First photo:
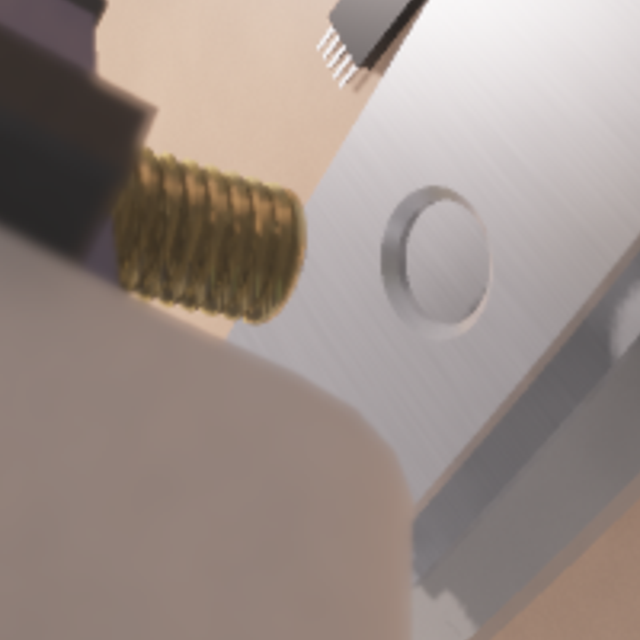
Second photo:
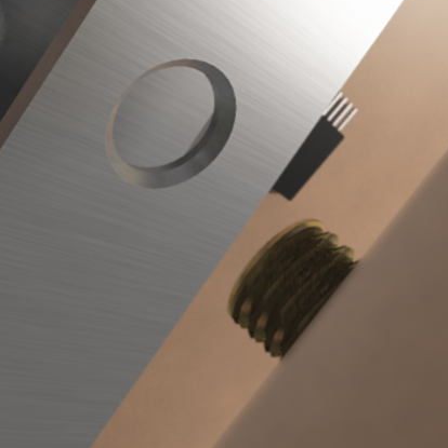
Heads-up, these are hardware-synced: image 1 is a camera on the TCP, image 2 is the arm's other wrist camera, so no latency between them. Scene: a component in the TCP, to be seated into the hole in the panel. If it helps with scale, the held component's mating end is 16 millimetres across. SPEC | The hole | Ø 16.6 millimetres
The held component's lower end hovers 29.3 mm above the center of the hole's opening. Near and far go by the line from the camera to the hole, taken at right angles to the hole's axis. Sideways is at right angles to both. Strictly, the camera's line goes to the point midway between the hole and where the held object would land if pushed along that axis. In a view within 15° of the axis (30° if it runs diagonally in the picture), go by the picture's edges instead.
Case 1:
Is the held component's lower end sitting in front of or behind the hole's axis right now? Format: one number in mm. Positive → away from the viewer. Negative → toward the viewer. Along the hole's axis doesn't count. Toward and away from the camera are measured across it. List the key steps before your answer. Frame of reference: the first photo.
The first photo: tip at (272, 256), hole at (434, 263)
The second photo: tip at (273, 267), hole at (174, 126)
Let g be the gap along the axis, d the offset away from the first photo's camera, and s the offset downward in the first photo
s ≈ -2.0 mm
In the first photo it looks 17.5 mm out along the axis: 0.69 g + 0.72 d + 0.01 s = 17.5
In the second photo it looks 4.2 mm across the axis (down is positive): -0.88 d - 0.48 s = 4.2
Solving: g = 29.2 mm, d = -3.7 mm
Answer: -3.7
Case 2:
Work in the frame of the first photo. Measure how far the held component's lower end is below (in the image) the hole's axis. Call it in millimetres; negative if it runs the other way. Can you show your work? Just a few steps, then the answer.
Tip at (272, 256), hole at (434, 263)
Gap along the axis ≈ 29.3 mm
Pushed straight in, it lands at (454, 246)
Its miss has a component of 15.2 px toward the top of the picture
Scale that way ≈ 7.73 px/mm
Offset = 15.2 / 7.73 = 2.0 mm
Answer: -2.0
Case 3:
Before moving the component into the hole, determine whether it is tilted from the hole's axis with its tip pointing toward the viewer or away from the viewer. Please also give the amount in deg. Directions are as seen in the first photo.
10 degrees toward
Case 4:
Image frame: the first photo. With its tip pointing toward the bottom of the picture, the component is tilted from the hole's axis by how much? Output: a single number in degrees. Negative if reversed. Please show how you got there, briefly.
Tip at (272, 256)
10 mm back along its center line: (191, 236)
If it were straight, that would be at (197, 259)
The difference has a component of 23.7 px toward the top of the picture
At about 9.54 px/mm, that's 23.7 / 9.54 = 2.5 mm
Its rear end leans asin(2.5 / 10) = 14° that way, so its tip points toward the bottom of the picture
Answer: +14
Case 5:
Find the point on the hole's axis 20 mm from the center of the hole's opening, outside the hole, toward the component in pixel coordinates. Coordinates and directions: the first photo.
(316, 271)
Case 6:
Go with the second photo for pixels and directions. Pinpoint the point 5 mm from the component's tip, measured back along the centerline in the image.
(303, 294)
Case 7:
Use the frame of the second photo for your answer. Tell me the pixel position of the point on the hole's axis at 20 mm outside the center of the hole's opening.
(254, 200)
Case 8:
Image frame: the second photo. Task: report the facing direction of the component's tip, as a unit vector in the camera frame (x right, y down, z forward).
[-0.74, -0.62, 0.27]
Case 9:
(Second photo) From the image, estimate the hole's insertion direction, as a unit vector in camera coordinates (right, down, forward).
[-0.64, -0.54, 0.55]
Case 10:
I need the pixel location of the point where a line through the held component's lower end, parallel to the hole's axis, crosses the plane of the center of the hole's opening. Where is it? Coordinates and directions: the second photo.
(152, 147)
